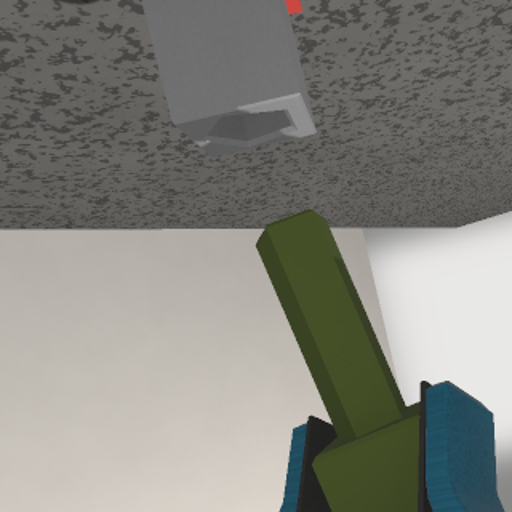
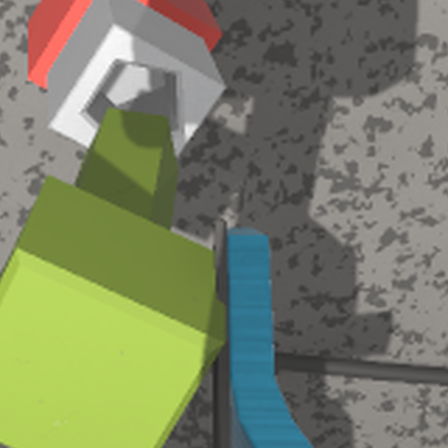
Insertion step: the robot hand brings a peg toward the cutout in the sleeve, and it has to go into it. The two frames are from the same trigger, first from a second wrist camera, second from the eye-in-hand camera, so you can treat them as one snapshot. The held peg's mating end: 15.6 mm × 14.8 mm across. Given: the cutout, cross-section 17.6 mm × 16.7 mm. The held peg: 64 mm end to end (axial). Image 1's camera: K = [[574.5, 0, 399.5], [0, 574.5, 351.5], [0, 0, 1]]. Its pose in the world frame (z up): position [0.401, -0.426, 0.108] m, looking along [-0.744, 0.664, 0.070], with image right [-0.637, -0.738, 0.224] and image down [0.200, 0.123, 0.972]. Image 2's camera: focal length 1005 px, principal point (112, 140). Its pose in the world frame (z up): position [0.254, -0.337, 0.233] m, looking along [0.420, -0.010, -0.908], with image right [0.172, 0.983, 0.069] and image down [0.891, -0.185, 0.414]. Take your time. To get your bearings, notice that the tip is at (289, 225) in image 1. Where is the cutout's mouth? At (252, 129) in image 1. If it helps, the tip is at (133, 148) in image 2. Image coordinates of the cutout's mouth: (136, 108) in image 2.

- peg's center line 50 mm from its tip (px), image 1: (386, 451)
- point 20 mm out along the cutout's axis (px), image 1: (275, 228)
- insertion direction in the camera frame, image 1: [-0.22, -0.97, -0.07]
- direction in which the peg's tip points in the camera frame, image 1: [-0.39, -0.92, -0.01]
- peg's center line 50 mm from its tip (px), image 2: (92, 312)
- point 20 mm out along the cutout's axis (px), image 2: (148, 155)
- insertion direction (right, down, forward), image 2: [-0.07, -0.41, 0.91]
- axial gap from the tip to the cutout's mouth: 20.0 mm
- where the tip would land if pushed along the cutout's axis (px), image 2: (123, 101)
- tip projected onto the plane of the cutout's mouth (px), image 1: (265, 126)
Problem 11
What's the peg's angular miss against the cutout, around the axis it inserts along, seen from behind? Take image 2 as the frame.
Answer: 7 degrees counterclockwise
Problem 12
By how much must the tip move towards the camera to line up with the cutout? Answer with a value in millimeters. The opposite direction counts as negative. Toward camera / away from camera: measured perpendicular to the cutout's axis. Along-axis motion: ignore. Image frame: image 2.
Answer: -1.9
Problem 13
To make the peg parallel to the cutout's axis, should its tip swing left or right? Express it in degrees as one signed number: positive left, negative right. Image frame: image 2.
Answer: +10
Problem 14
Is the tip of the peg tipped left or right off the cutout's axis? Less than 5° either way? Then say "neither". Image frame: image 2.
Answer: right
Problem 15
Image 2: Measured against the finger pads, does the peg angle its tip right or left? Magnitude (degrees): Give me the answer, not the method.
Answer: right, 3°
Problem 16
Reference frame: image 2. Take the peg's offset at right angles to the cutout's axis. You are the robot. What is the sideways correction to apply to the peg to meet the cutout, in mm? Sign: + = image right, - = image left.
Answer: +2.1 mm
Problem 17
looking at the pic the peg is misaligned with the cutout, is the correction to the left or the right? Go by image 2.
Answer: to the right
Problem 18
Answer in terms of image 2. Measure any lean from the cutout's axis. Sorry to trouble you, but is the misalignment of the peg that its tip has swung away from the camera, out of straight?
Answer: Yes
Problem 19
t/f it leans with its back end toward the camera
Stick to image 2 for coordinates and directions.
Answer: true
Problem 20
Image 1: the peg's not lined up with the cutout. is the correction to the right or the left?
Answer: to the left
